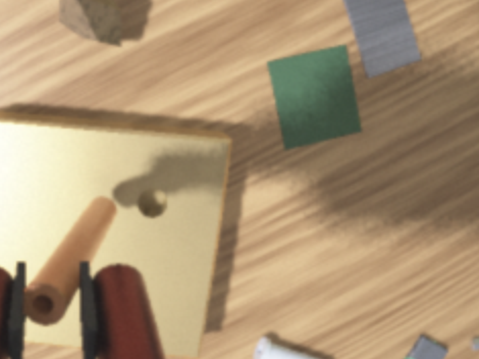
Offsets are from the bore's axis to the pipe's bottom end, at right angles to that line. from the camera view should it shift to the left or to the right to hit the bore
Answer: to the right
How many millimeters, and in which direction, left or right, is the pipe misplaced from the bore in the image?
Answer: 16 mm, left
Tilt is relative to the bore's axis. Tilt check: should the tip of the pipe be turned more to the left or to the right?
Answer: left
